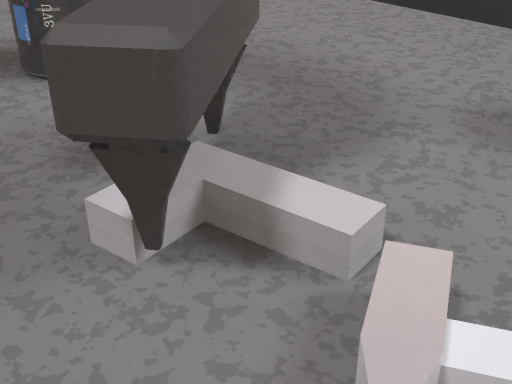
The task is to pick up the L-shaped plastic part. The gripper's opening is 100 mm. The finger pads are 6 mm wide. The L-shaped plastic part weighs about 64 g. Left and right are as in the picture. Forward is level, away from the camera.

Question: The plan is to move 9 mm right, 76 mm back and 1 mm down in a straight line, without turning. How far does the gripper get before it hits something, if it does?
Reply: About 38 mm
